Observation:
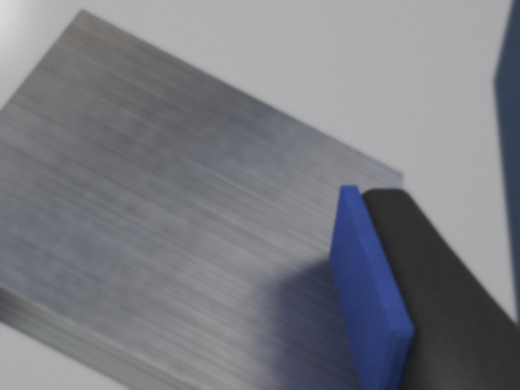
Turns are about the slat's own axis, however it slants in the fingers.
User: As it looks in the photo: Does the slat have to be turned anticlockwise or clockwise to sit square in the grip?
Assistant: anticlockwise
